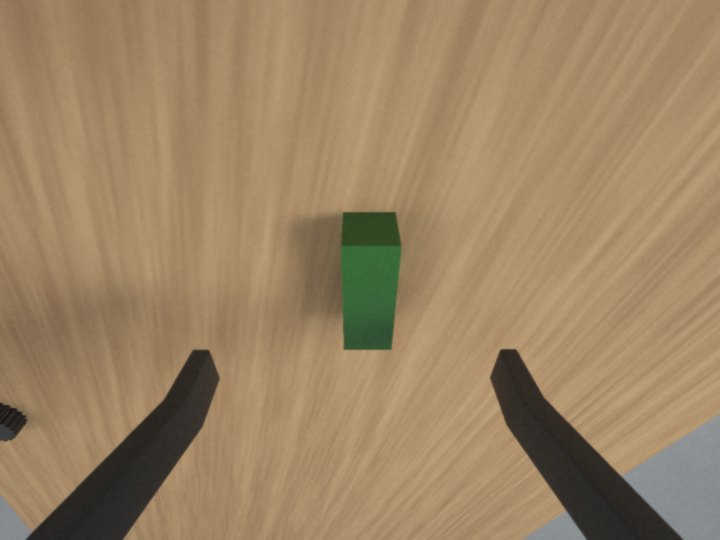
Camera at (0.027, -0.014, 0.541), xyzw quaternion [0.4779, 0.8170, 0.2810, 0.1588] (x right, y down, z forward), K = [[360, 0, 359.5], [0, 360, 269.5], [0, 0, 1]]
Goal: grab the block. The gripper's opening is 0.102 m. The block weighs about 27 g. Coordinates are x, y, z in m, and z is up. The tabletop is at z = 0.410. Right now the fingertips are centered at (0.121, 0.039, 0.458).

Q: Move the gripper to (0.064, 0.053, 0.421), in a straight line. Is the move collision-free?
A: Yes.
